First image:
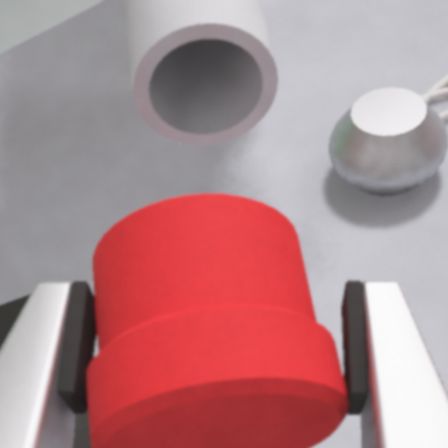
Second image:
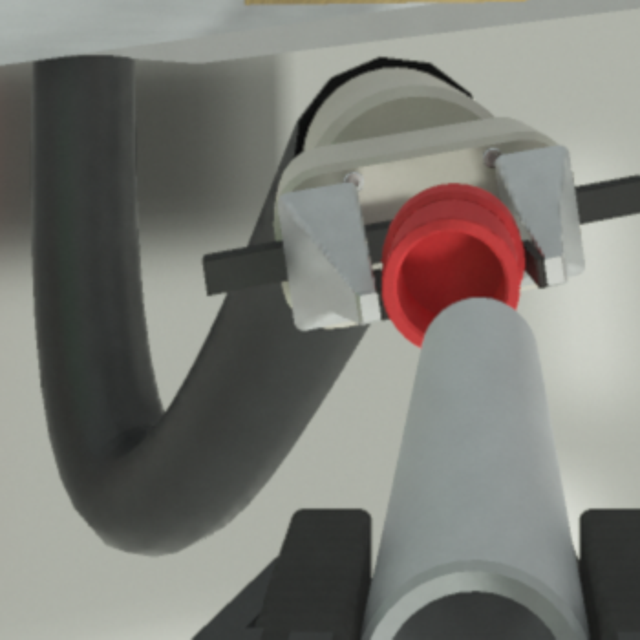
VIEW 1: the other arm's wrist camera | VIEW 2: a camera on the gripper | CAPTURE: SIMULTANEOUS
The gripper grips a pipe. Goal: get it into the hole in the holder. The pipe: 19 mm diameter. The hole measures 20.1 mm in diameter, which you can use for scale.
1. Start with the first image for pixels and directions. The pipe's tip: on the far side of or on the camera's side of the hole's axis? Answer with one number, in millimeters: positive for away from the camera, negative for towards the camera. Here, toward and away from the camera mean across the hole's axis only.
-5.0
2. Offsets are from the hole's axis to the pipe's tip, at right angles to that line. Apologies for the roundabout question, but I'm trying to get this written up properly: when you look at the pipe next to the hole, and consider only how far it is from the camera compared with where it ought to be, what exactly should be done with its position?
Move it farther from the camera
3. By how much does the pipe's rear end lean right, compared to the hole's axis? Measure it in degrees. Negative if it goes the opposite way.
0
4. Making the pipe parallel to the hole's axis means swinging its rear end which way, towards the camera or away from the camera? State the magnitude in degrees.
Towards, 4 deg
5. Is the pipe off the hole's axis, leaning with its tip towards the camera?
Yes
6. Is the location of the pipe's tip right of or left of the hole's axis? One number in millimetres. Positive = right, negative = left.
4.5
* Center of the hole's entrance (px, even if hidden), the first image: (197, 258)
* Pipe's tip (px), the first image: (206, 89)
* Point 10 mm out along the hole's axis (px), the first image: (187, 193)
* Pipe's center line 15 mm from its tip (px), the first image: (193, 17)
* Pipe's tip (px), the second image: (479, 358)
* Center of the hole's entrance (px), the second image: (451, 287)
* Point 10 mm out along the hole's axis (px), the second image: (449, 305)
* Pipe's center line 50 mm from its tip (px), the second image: (477, 509)
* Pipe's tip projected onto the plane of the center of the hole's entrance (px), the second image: (479, 310)
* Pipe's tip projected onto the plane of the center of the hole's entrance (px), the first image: (230, 228)
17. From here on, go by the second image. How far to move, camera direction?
4.2 mm toward the camera.
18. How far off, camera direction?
4.2 mm too far from the camera.
